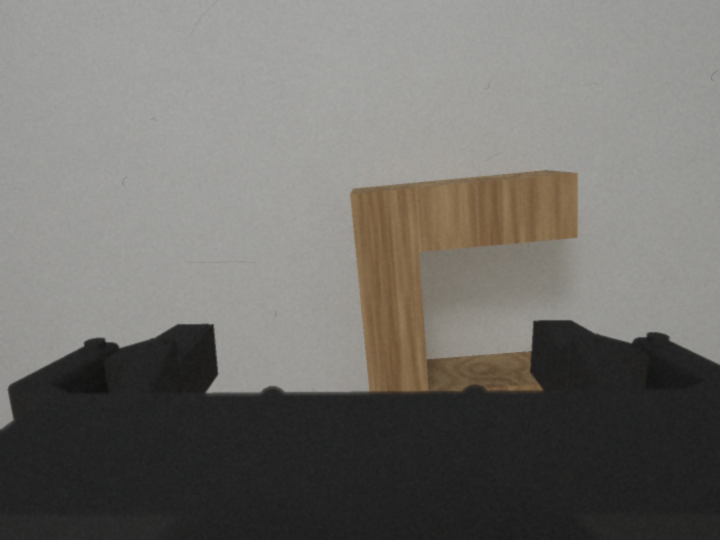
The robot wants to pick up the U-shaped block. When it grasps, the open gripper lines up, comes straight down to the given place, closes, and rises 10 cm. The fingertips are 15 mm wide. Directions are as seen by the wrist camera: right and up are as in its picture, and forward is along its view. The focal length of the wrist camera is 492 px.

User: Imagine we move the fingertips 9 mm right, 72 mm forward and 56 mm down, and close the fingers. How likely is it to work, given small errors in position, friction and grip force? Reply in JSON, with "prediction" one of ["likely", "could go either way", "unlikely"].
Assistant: {"prediction": "unlikely"}

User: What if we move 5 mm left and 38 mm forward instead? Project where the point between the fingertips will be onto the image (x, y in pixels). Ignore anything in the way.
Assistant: (354, 330)

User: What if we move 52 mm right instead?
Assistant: (562, 348)

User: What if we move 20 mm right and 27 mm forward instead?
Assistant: (431, 335)

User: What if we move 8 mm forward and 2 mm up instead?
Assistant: (371, 335)
